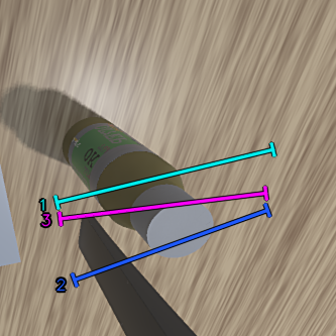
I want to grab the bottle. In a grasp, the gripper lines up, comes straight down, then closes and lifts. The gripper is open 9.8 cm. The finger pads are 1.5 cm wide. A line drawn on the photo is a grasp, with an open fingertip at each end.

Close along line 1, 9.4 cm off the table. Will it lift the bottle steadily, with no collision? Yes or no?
No
